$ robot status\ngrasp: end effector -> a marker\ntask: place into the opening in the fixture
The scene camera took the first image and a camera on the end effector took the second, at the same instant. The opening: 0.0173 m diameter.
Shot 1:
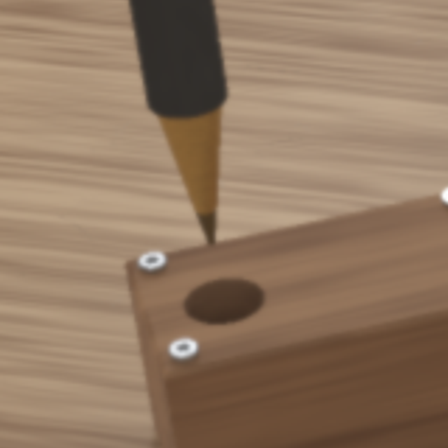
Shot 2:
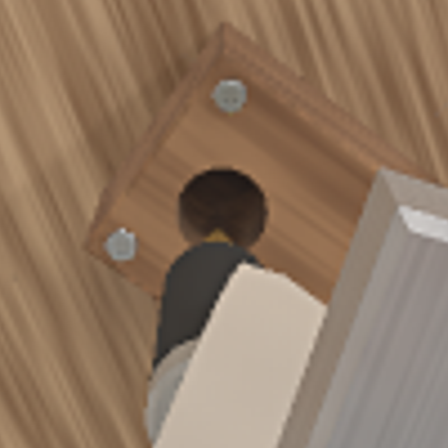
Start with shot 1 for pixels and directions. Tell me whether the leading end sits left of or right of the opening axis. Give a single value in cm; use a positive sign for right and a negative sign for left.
-0.07

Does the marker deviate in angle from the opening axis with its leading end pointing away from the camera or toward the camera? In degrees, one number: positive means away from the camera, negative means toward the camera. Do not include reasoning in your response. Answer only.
-0.6

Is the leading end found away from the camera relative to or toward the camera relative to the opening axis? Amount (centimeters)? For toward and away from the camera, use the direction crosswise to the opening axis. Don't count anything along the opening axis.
toward, 0.03 cm
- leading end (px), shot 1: (211, 242)
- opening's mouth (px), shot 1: (224, 301)
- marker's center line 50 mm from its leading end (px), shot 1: (176, 31)
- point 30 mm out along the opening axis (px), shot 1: (205, 181)
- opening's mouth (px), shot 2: (222, 213)
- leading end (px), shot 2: (217, 233)
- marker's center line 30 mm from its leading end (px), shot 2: (216, 283)
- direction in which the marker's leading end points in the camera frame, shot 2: [0.00, -0.38, 0.93]
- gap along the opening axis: 1.52 cm
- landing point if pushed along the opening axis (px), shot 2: (218, 211)
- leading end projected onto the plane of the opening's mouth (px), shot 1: (221, 302)
